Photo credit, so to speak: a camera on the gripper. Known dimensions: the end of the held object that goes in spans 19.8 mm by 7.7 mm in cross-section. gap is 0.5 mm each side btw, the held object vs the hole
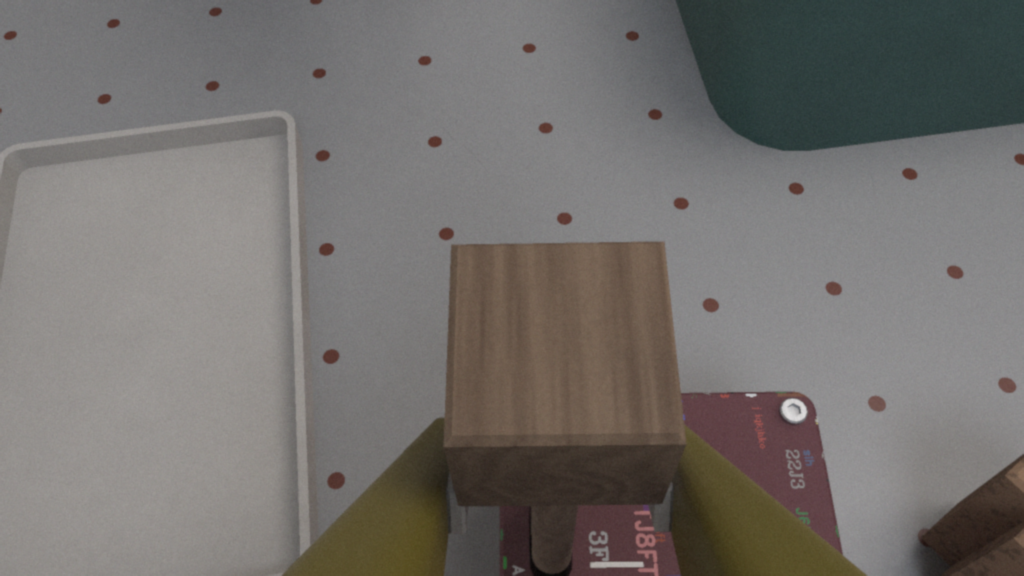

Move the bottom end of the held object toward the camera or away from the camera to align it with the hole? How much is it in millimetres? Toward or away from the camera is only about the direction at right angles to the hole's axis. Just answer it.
0.1 mm toward

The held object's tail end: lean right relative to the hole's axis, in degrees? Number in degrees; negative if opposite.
0

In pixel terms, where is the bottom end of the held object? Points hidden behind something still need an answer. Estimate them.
(550, 522)

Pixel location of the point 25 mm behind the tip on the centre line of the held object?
(553, 481)

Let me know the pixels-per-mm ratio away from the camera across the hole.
4.9

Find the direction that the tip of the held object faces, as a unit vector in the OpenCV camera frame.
[0.02, 0.51, 0.86]

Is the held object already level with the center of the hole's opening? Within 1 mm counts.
no

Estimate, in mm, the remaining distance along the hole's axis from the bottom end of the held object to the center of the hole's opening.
7.0 mm

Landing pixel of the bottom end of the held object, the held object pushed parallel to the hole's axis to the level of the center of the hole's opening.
(550, 532)

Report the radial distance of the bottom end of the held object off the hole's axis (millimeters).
0.1
